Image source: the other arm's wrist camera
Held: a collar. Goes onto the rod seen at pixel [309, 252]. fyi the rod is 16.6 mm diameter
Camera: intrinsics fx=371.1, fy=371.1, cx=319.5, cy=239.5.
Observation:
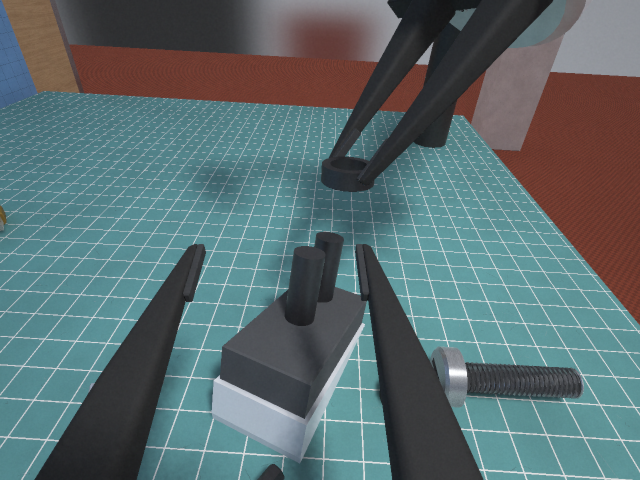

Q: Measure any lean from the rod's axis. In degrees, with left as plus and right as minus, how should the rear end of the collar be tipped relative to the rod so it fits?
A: -5°
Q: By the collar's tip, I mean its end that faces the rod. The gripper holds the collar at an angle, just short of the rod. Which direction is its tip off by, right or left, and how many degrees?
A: Right, 5 degrees
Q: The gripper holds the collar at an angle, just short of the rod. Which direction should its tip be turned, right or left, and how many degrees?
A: Left, 5 degrees
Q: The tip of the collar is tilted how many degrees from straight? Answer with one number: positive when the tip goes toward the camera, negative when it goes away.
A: -8°
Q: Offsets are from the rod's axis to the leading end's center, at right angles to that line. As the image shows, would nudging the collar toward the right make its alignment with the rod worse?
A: Yes
